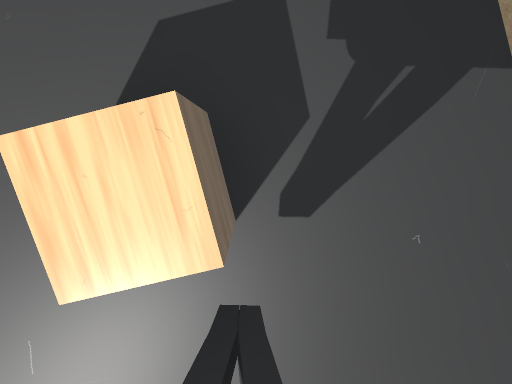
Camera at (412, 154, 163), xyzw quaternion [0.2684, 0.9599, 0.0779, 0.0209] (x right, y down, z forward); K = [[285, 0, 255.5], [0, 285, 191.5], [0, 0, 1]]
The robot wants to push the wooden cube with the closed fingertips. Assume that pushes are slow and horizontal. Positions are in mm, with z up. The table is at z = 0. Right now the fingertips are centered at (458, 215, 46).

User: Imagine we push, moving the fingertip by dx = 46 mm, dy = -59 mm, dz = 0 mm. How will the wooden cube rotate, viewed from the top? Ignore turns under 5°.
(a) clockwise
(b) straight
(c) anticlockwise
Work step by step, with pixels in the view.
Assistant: The push goes from (239, 317) to (77, 260).
In the view, it goes mostly left.
The center of mass is at (147, 190). Projected to the push's height, it's at (134, 195).
The push's line passes below the center of mass.
Pushing left, below the center of mass, turns it clockwise.
Answer: a

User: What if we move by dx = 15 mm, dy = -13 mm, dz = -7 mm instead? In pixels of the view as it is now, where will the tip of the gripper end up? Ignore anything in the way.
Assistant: (200, 302)

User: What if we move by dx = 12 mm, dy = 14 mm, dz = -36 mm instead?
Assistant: (238, 309)
